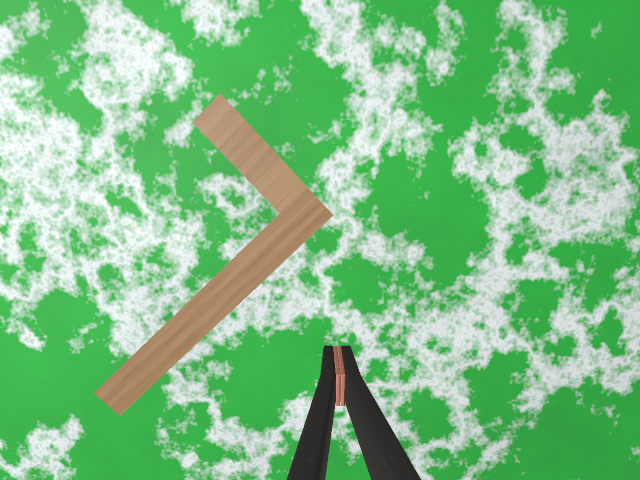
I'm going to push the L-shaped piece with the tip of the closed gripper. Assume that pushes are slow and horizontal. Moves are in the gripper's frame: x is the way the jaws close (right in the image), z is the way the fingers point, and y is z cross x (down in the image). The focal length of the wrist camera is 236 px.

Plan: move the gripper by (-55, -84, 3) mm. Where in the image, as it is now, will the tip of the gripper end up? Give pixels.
(235, 212)

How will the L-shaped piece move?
It slides, and turns counterclockwise by about 25° (seen from above).
